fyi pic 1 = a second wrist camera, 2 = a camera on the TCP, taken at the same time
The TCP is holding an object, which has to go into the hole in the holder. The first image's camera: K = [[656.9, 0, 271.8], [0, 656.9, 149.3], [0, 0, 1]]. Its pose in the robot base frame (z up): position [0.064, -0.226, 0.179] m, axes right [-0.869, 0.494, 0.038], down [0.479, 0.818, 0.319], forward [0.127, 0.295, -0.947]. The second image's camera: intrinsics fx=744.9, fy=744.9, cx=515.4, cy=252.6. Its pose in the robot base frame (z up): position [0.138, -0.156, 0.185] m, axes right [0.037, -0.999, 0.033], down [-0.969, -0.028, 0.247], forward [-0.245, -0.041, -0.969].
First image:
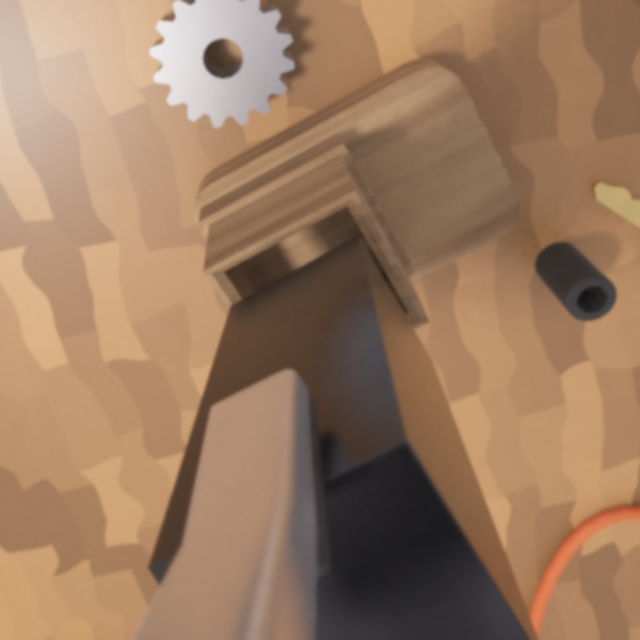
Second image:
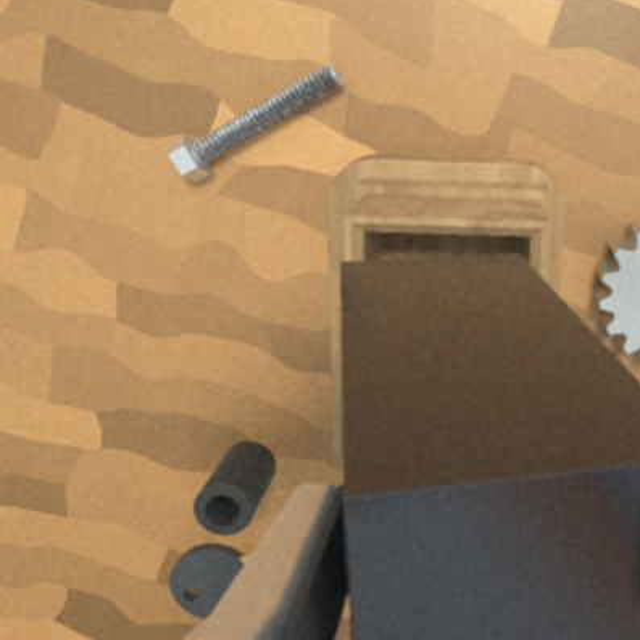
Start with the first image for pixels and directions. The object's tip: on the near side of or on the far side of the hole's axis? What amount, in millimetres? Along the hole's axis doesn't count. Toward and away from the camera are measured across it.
1.3 mm to the far side
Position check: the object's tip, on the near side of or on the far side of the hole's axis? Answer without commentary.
Far side
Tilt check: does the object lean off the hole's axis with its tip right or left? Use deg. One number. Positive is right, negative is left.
4
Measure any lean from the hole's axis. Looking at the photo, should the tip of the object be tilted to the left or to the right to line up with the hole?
To the left.
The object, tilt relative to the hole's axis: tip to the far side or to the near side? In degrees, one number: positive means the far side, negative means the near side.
11
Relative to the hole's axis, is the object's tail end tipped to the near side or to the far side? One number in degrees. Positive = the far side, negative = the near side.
-11
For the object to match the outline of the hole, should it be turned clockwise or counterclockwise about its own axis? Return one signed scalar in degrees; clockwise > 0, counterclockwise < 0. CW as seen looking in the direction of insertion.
1
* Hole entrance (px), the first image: (318, 297)
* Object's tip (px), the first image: (330, 331)
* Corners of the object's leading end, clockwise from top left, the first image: (230, 305), (357, 234), (431, 357), (304, 423)
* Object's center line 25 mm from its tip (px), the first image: (334, 392)
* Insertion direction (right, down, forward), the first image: [-0.04, -0.32, 0.95]
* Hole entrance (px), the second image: (445, 316)
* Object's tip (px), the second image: (433, 341)
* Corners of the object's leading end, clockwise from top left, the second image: (339, 261), (519, 253), (517, 412), (348, 428)
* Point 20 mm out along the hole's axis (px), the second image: (438, 355)
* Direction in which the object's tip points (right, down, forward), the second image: [-0.23, -0.25, 0.94]
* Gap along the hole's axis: 12.1 mm
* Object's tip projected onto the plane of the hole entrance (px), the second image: (438, 318)
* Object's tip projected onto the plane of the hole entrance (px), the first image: (324, 301)
